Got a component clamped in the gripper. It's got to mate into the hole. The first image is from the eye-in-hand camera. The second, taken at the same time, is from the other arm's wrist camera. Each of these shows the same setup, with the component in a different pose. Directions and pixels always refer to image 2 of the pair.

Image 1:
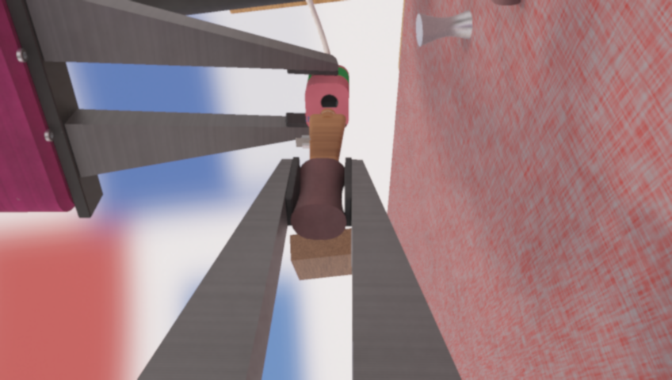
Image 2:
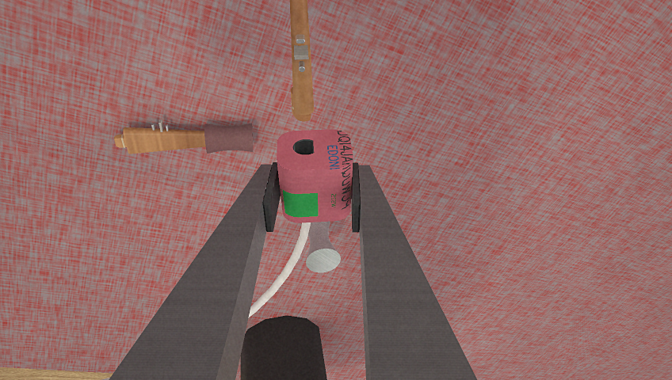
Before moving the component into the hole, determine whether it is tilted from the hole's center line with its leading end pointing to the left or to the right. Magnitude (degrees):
0.0°
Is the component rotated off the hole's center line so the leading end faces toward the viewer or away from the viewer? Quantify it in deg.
0.0°
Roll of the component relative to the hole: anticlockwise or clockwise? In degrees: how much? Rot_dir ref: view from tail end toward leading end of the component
0.0°
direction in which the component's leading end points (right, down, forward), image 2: [-0.01, 0.72, 0.69]

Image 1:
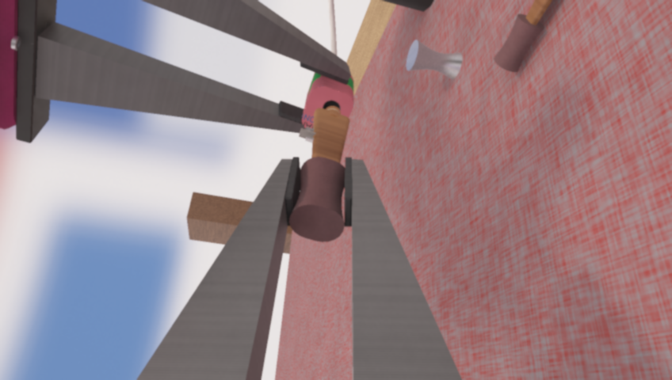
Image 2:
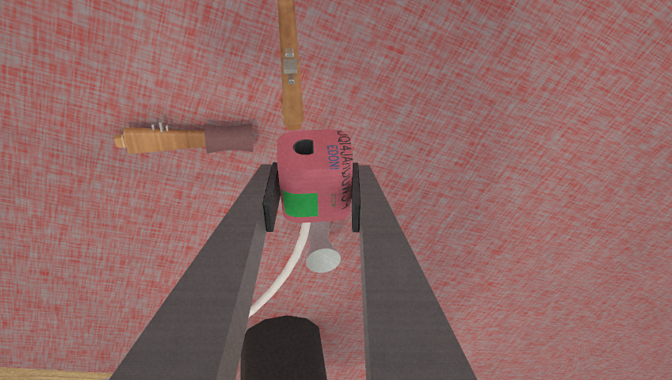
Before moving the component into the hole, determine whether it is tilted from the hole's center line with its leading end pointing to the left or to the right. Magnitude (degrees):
0.0°
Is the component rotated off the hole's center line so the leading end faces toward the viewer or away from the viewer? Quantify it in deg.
1.4° away
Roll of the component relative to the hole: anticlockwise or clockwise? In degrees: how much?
1.3° anticlockwise
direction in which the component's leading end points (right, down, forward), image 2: [-0.01, 0.71, 0.71]

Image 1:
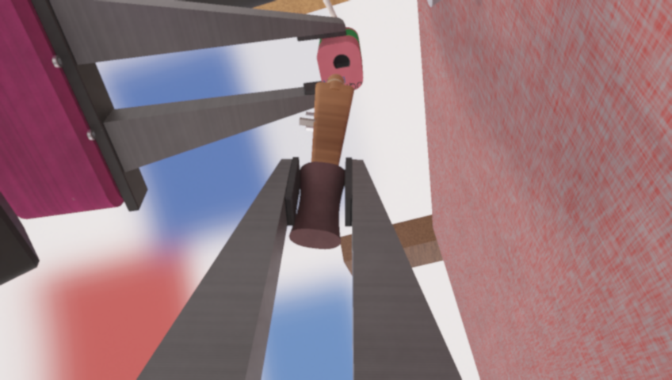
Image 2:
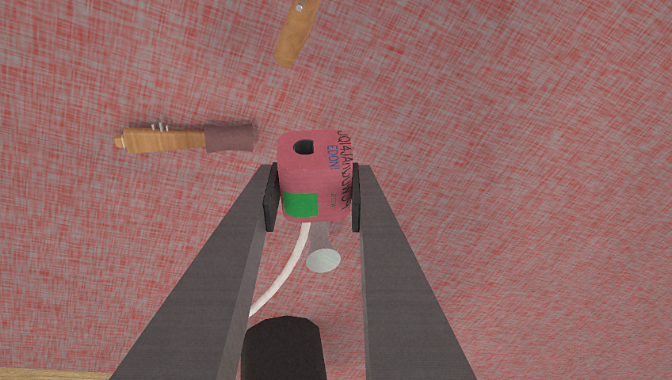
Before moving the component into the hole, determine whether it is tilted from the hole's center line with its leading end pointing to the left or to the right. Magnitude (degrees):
20.1° left
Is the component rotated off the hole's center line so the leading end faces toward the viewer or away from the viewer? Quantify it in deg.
8.6° away
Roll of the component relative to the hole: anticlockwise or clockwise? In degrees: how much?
16.7° clockwise
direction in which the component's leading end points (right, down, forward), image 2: [-0.36, 0.60, 0.72]

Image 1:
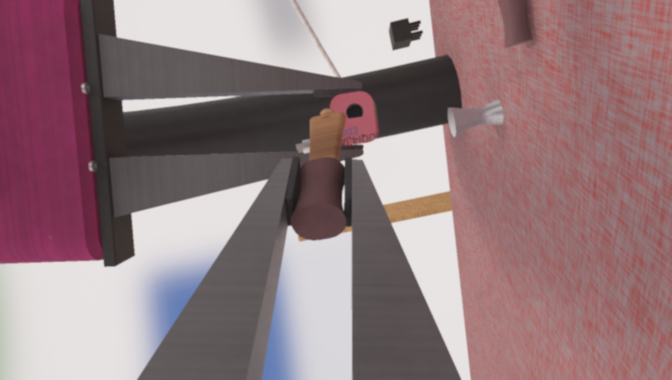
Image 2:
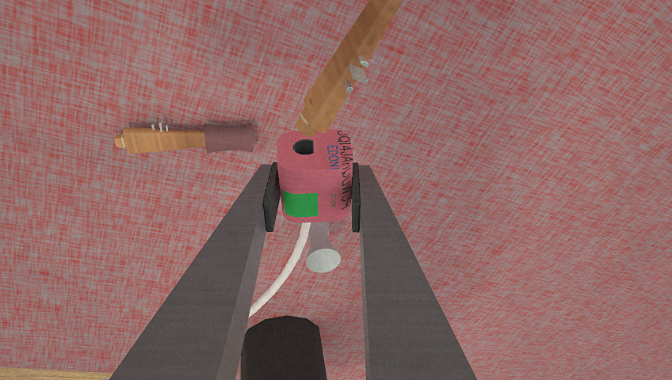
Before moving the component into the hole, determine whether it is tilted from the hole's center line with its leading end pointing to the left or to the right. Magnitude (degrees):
30.0° left
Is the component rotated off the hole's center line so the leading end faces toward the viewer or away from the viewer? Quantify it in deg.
2.2° toward
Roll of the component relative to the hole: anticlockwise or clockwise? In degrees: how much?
4.4° anticlockwise
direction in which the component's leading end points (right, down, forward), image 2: [-0.50, 0.67, 0.54]

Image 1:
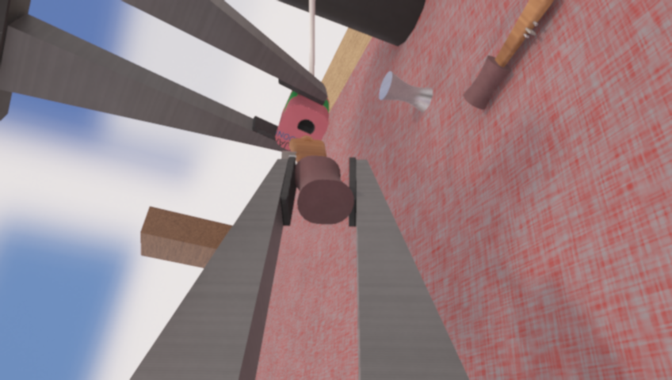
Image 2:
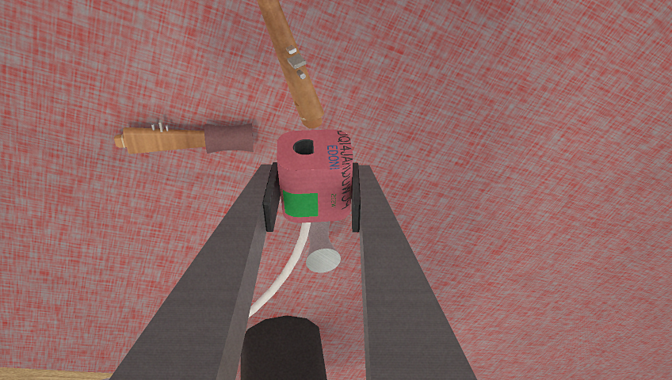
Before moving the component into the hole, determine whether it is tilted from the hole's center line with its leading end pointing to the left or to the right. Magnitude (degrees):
16.5° right
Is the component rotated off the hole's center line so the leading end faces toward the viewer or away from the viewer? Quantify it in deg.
1.7° toward
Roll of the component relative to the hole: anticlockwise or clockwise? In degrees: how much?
18.2° anticlockwise
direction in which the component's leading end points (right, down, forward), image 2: [0.28, 0.70, 0.66]
